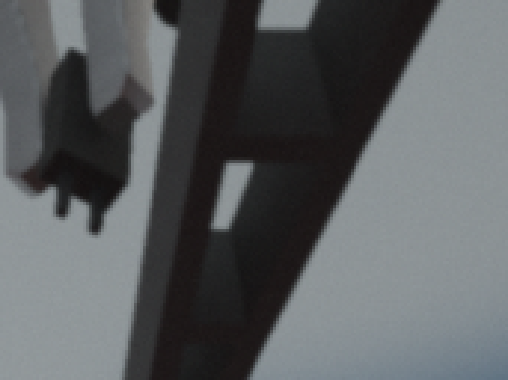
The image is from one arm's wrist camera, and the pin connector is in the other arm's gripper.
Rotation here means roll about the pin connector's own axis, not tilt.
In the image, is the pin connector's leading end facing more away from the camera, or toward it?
Toward
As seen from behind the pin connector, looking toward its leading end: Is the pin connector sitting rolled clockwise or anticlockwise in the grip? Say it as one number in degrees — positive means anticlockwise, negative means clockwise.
-18
